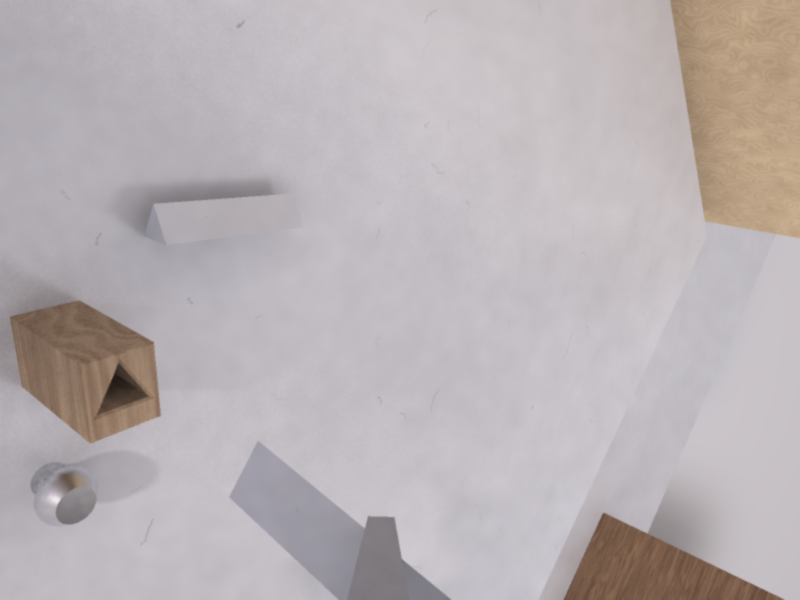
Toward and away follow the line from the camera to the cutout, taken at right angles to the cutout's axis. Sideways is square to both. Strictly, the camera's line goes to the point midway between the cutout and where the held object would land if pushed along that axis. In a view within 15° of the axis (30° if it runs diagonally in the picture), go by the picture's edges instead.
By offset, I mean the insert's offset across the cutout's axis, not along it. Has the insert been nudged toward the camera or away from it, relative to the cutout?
Away from it
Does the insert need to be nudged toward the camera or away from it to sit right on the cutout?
Toward it
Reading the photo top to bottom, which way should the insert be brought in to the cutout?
Toward the bottom
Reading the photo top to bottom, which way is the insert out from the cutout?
Toward the top
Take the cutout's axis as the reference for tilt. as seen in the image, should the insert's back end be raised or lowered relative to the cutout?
it should be raised.
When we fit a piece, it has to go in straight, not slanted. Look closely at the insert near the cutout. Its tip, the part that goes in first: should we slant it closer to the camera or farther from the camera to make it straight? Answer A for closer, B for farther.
B
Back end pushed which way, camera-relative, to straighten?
Toward the camera.
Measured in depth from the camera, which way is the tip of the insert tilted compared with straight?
Toward the camera
